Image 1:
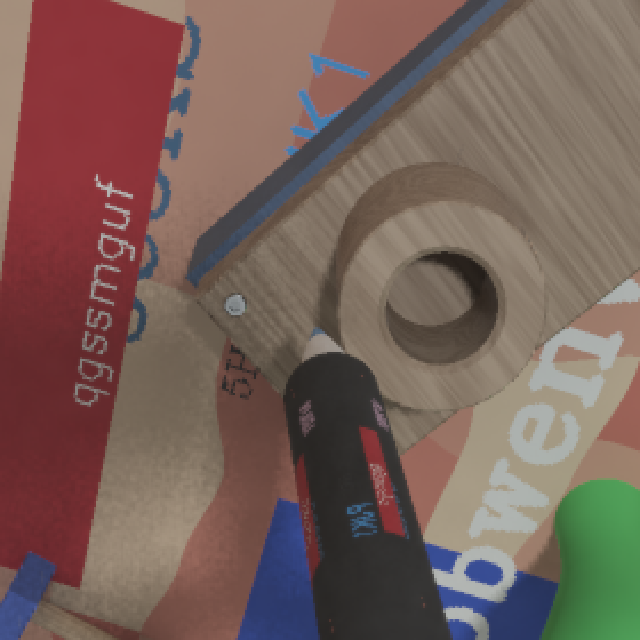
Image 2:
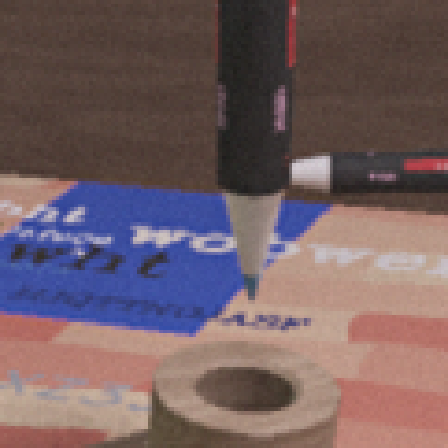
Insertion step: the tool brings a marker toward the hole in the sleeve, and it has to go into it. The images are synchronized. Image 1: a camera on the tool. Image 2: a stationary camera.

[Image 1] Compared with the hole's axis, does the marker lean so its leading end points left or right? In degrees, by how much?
Left, 4 deg
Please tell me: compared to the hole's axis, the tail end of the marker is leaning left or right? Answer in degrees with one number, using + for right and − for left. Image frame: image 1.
+4
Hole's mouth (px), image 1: [442, 312]
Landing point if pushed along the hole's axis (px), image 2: [248, 332]
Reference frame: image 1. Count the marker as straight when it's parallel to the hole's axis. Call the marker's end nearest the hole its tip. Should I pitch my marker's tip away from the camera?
Yes.
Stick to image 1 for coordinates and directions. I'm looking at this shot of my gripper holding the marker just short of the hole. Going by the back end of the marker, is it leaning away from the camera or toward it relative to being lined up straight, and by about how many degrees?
Away from the camera, 4°
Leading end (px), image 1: [317, 331]
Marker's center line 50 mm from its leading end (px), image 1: [348, 474]
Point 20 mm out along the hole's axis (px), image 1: [452, 351]
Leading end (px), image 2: [251, 299]
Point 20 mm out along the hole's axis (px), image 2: [254, 287]
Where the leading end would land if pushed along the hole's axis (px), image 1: [317, 318]
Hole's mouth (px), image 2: [245, 384]
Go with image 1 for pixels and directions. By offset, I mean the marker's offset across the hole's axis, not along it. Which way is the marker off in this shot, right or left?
It's off to the left.
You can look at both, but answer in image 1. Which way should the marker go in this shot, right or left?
It should go right.
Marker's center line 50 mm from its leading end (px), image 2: [255, 61]
